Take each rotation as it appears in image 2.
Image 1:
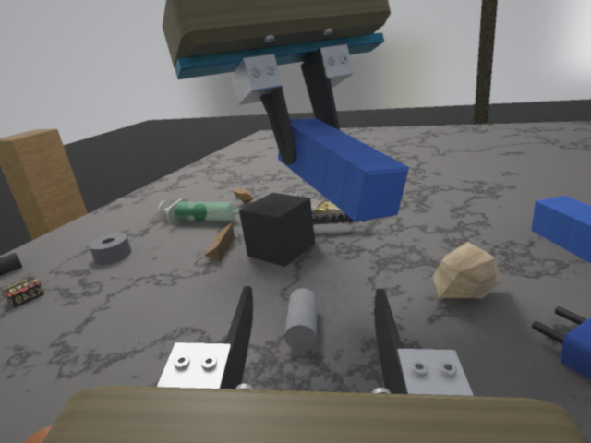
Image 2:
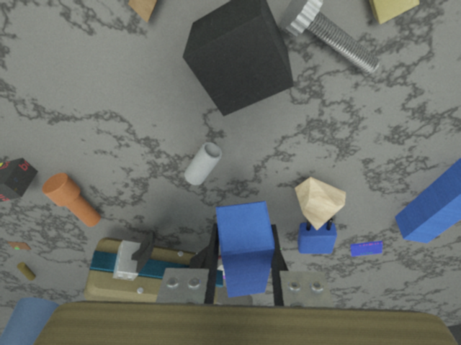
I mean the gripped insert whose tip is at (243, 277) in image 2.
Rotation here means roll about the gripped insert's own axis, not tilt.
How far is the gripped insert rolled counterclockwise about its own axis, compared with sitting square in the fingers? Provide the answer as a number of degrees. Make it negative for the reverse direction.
+8.9
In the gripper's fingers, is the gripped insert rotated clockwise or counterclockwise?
counterclockwise
